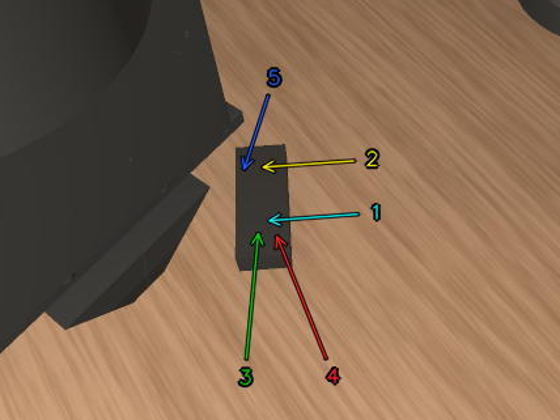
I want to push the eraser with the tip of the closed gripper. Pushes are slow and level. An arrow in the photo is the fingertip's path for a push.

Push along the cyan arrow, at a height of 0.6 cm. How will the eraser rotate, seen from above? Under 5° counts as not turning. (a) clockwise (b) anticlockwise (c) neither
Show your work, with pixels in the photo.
The push goes from (358, 214) to (269, 220).
In the photo, it goes mostly left.
The center of mass is at (263, 205).
The push's line passes below the center of mass.
Pushing left, below the center of mass, turns it clockwise.
Answer: a
